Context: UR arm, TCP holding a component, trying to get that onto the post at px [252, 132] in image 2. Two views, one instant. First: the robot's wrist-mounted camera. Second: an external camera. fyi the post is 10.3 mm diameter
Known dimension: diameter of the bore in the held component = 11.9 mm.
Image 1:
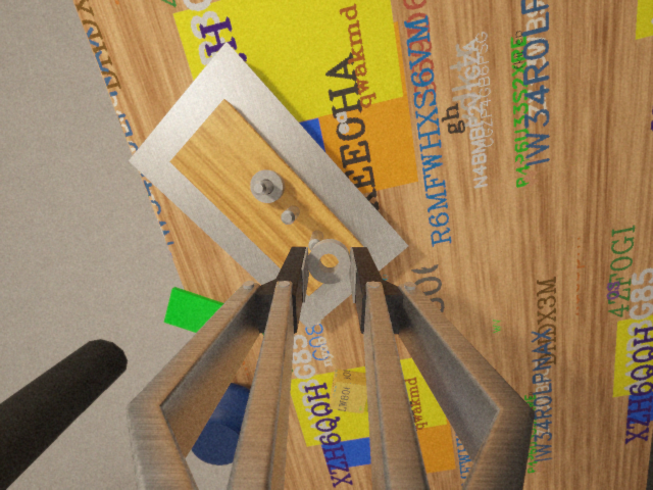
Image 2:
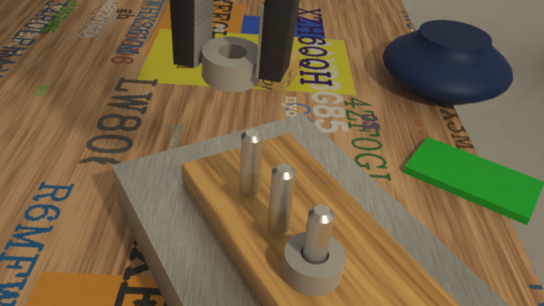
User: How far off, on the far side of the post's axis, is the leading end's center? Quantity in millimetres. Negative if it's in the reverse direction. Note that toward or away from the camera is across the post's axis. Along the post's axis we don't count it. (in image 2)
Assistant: 3
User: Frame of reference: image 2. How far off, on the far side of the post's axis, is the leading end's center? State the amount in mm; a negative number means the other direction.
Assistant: 3
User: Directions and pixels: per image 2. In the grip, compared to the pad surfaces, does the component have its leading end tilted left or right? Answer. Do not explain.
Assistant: left
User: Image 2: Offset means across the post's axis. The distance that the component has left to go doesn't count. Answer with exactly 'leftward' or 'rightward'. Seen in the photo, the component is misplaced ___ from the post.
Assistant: leftward
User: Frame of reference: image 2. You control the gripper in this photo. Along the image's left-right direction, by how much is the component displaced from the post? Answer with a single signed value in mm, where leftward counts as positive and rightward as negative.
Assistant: +10 mm
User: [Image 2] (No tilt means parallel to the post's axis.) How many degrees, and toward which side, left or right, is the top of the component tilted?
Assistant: 3 degrees, right
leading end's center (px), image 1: [329, 258]
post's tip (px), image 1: [315, 246]
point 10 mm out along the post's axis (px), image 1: [314, 250]
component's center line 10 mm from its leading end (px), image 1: [328, 262]
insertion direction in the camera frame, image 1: [0.01, -0.26, 0.97]
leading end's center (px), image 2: [231, 75]
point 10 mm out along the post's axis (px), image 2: [253, 114]
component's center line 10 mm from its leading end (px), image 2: [232, 55]
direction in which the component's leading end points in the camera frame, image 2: [-0.11, 0.75, 0.65]
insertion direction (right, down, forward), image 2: [-0.06, 0.79, 0.60]
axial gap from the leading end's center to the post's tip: 28 mm
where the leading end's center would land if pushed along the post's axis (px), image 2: [230, 128]
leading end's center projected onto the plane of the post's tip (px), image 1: [329, 247]
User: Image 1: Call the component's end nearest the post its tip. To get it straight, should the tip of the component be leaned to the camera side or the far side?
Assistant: Lean it 3° to the camera side.
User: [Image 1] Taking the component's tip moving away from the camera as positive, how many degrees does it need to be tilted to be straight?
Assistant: -3°
